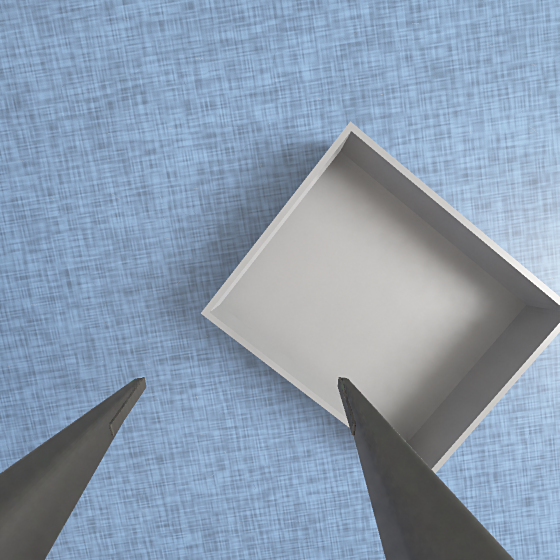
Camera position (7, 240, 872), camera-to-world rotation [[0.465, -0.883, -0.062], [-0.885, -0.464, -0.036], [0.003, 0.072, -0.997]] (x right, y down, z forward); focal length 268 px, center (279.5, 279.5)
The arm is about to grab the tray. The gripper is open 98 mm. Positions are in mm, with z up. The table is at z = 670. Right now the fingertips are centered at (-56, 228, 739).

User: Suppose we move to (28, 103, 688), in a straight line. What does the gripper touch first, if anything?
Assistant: The tray
